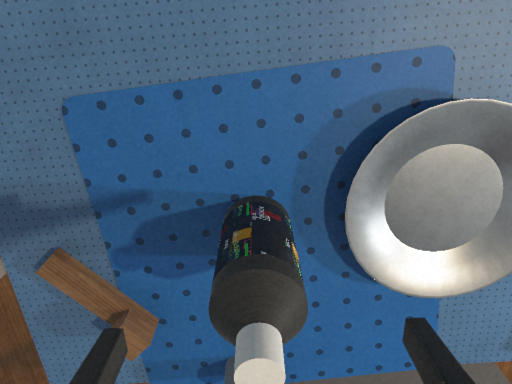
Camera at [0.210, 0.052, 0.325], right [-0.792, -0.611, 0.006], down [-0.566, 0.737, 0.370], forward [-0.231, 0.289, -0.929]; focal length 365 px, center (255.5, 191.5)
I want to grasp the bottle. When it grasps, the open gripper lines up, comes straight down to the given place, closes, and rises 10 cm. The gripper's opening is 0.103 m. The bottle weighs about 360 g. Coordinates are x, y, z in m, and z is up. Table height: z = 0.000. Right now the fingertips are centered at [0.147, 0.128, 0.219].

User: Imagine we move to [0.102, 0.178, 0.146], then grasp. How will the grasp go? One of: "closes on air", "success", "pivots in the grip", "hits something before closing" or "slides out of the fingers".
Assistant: success
